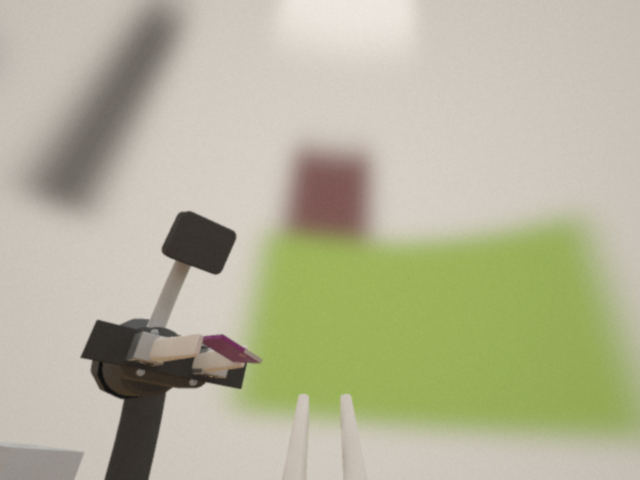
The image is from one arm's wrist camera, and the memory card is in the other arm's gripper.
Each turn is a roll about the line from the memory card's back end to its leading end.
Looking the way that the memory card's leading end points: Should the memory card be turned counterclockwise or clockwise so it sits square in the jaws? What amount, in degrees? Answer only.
16° clockwise
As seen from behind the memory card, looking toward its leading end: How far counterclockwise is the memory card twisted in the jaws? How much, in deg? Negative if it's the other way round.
16
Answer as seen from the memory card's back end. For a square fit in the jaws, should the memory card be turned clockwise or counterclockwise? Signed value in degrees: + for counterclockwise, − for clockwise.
-16
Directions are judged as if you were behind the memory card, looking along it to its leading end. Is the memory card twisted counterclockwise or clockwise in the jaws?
counterclockwise
